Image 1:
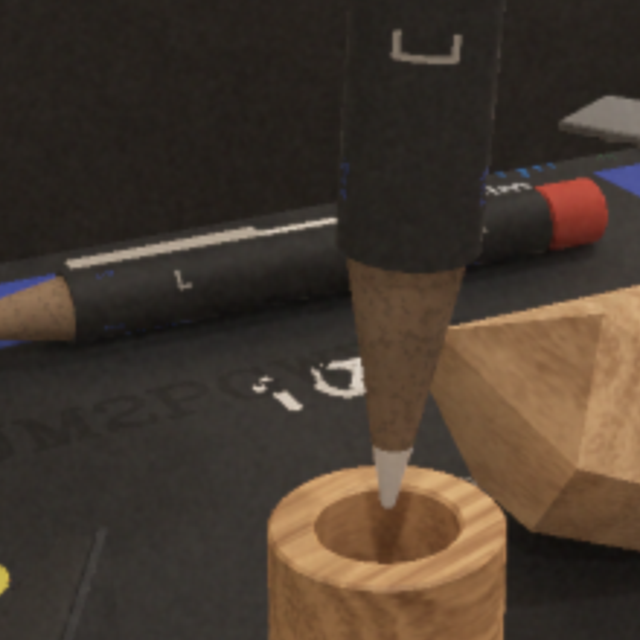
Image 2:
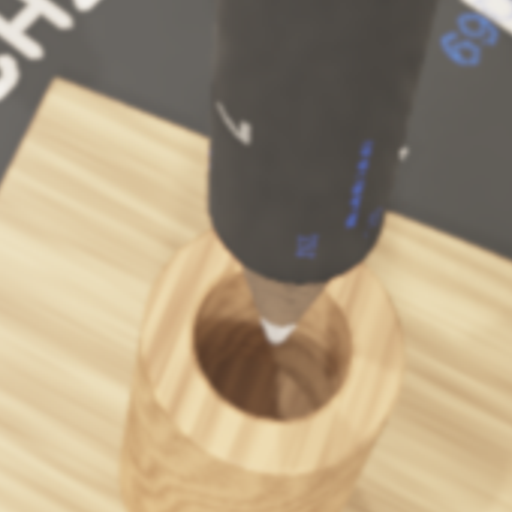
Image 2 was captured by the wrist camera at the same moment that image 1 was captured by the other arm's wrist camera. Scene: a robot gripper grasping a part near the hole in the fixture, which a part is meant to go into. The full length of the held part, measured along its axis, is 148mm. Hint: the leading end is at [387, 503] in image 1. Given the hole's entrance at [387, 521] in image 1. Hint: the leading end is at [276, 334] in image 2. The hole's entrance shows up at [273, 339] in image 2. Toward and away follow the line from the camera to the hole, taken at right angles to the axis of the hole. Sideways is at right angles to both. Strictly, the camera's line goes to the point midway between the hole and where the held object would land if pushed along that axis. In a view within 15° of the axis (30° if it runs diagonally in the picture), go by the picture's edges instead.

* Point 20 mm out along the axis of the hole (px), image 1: [387, 344]
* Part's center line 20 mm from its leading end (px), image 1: [401, 327]
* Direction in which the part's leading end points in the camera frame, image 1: [-0.08, 0.93, 0.36]
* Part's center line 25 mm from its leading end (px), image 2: [292, 221]
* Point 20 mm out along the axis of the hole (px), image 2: [301, 251]
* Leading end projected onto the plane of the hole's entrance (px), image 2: [273, 342]
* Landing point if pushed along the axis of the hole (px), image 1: [387, 520]
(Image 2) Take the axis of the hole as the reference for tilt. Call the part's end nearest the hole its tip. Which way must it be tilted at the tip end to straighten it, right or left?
left
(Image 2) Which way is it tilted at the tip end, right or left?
right
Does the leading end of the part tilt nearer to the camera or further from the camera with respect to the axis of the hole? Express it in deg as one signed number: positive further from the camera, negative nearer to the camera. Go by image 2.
2
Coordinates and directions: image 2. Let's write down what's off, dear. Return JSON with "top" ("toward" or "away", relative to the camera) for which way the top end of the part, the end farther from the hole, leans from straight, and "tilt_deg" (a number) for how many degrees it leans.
{"top": "toward", "tilt_deg": 2}
